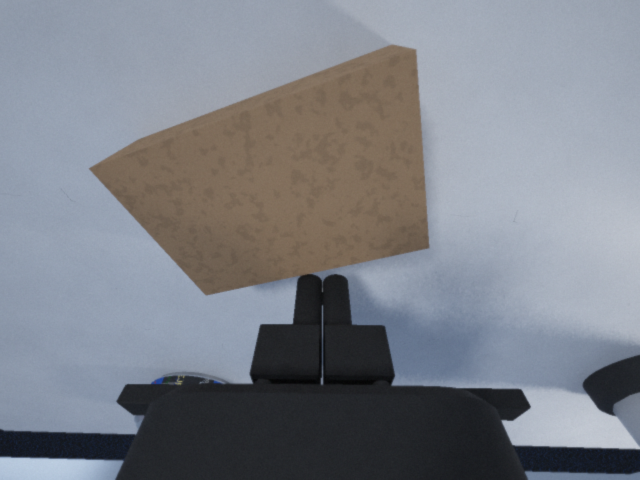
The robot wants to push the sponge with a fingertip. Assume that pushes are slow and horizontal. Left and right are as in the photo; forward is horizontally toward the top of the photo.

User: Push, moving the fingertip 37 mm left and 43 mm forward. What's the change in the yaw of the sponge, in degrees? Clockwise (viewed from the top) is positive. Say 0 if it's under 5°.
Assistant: 34

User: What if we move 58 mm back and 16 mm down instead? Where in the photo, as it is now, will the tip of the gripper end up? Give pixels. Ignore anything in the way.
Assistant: [322, 321]

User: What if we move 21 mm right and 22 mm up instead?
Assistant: [370, 320]

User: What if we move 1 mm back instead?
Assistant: [322, 283]
